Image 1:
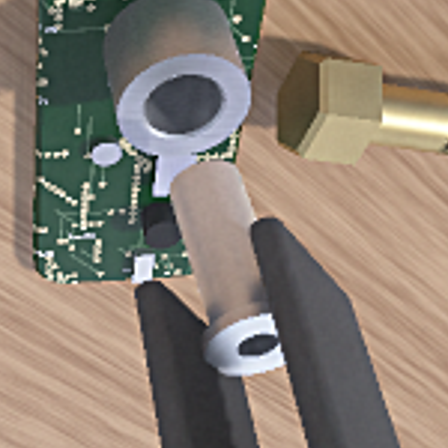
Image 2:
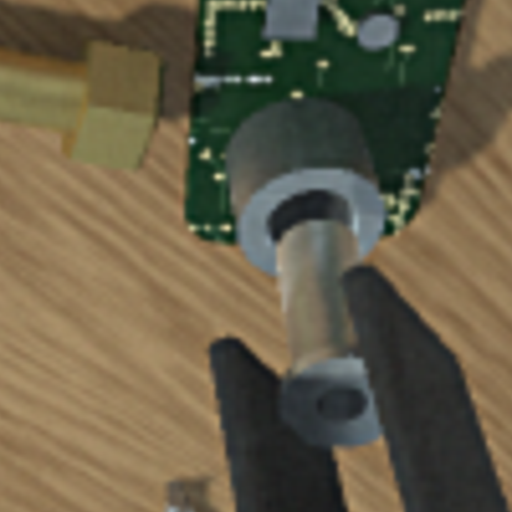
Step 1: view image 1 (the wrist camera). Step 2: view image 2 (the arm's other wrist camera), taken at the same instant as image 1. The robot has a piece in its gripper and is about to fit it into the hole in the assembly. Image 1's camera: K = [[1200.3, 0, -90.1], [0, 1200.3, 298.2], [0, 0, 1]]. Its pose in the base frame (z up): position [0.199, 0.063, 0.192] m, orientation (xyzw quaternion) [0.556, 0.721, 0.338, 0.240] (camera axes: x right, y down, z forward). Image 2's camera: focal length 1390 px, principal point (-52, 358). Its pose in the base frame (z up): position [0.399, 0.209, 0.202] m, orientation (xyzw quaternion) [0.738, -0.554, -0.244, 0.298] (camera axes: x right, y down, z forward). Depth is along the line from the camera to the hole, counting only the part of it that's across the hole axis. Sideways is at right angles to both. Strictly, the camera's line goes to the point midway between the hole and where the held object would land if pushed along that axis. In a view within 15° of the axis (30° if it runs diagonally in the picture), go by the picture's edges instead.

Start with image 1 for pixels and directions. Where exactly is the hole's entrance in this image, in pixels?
(183, 107)
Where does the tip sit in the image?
(204, 184)
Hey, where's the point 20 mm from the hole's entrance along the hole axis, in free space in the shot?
(210, 204)
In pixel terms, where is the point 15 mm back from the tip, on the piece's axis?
(231, 267)
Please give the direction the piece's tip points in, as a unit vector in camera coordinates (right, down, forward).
[-0.10, -0.80, 0.60]
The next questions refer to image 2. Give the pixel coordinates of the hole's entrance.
(311, 225)
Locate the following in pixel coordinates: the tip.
(317, 252)
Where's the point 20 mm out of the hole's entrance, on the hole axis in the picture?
(336, 330)
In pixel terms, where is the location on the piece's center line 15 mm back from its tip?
(330, 329)
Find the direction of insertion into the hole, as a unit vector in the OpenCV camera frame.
[0.03, -0.71, 0.70]
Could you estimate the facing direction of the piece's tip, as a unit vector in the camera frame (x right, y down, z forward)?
[0.10, -0.65, 0.75]
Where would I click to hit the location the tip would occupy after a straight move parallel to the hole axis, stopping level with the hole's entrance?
(304, 196)
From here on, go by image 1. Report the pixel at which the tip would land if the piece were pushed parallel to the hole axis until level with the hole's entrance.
(189, 132)
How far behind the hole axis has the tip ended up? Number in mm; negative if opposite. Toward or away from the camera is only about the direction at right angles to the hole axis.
5.1
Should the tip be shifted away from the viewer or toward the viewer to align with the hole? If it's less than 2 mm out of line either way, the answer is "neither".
Toward
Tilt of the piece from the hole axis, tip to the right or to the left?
Left
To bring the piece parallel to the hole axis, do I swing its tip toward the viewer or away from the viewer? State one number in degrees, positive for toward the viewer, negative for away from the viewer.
-5
